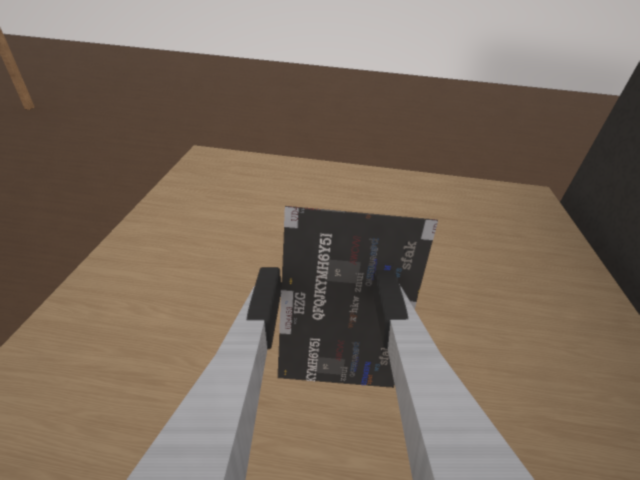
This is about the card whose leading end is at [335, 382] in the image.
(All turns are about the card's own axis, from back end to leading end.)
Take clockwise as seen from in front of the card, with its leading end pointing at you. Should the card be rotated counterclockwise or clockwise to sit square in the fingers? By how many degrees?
Clockwise, 1°
